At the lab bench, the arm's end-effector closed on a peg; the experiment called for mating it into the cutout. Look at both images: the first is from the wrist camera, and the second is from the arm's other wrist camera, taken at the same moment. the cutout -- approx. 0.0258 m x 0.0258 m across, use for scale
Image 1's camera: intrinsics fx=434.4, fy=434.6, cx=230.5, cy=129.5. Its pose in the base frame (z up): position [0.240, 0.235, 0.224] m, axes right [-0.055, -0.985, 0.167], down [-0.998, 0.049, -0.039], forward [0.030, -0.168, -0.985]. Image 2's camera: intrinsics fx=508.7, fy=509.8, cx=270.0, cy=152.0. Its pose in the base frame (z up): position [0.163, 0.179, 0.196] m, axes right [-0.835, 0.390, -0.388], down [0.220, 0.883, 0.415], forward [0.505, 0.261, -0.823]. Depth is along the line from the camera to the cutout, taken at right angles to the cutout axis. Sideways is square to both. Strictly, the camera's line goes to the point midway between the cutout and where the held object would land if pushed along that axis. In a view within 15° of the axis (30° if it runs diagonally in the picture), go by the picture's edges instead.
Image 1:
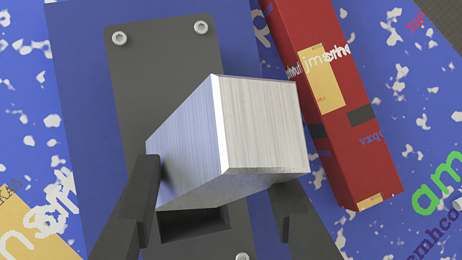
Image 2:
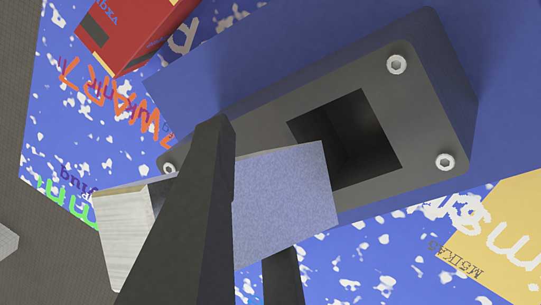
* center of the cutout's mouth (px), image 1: (190, 201)
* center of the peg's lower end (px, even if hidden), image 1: (180, 175)
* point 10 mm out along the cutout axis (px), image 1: (192, 204)
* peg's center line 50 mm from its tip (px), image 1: (252, 130)
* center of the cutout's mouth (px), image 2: (342, 144)
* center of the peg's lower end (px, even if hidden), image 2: (300, 184)
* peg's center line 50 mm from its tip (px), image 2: (148, 235)
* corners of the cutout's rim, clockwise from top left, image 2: (285, 121), (361, 87), (403, 167), (326, 193)
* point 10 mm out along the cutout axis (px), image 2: (332, 158)
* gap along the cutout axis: 14 mm
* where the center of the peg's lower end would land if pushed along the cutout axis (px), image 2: (316, 163)
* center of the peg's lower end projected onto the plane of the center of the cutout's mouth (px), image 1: (178, 173)

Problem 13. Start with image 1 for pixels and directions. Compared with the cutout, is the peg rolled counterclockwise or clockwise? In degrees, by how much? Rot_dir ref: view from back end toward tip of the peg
clockwise, 8°

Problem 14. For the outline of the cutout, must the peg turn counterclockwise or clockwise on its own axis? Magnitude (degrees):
counterclockwise, 8°

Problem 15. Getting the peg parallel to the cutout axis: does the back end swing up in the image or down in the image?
down

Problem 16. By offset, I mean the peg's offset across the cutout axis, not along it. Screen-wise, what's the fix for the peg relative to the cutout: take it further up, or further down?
Take it further down on the screen.

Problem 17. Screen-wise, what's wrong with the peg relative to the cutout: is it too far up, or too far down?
It's too far up on the screen.

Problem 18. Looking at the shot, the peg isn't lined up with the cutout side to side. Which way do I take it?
Right

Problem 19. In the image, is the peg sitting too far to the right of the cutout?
No

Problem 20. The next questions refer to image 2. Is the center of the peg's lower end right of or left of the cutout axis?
left

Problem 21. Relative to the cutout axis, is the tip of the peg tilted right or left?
right

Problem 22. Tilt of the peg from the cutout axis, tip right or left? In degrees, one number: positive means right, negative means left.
23
